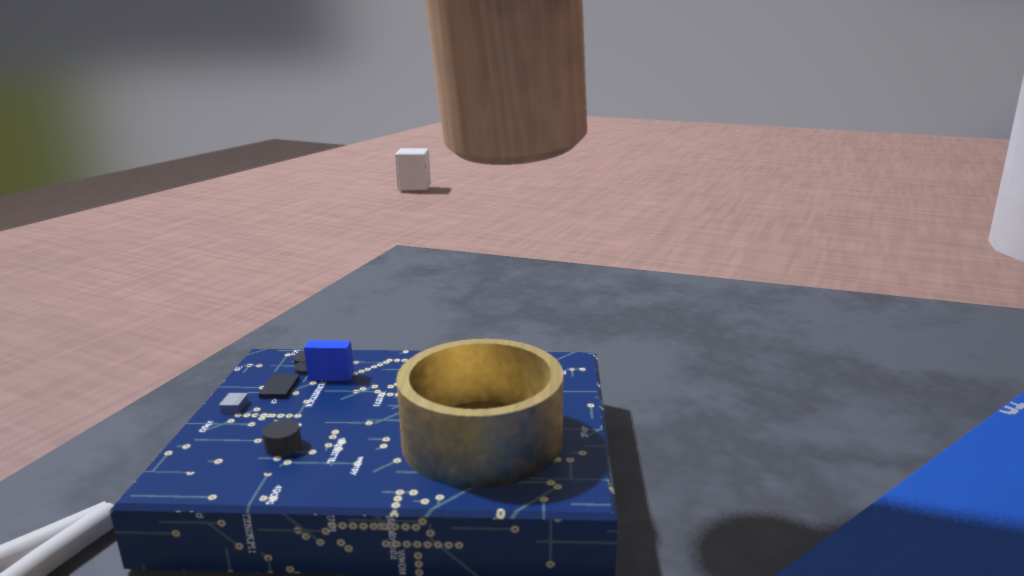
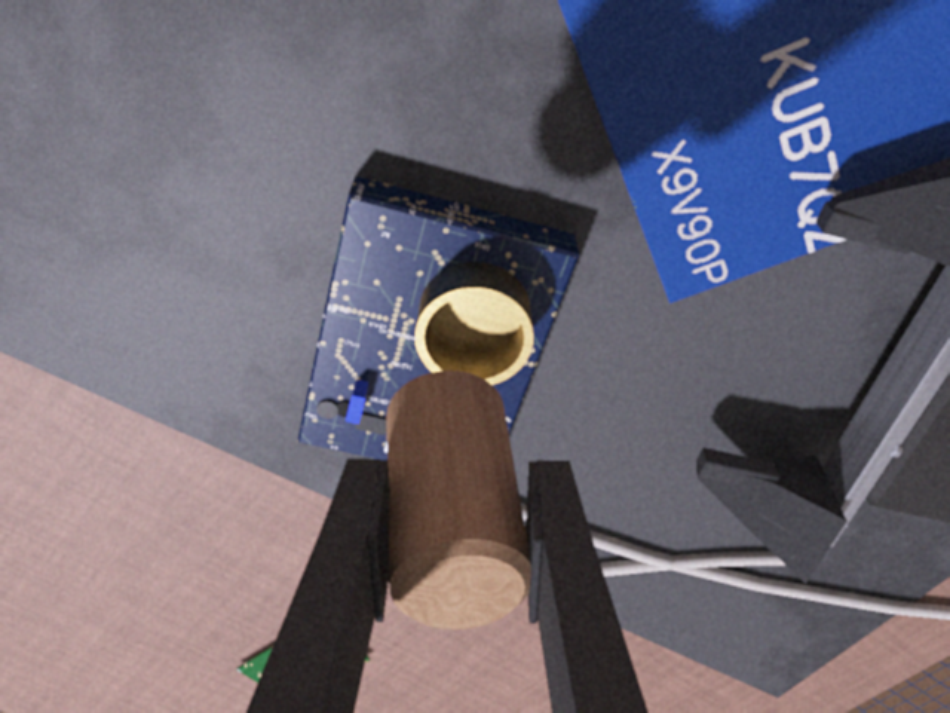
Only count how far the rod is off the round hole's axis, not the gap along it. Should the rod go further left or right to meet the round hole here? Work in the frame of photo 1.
left
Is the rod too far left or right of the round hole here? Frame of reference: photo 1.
right
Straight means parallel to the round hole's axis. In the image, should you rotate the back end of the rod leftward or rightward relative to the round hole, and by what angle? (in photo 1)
Rightward, 4°
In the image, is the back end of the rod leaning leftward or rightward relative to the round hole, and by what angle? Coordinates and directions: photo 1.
Leftward, 4°
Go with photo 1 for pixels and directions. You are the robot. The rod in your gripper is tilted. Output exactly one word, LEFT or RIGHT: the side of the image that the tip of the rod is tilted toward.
RIGHT
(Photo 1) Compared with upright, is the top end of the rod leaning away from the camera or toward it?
toward
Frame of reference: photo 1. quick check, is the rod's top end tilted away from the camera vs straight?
no
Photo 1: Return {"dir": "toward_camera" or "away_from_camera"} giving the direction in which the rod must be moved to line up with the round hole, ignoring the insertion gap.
{"dir": "toward_camera"}
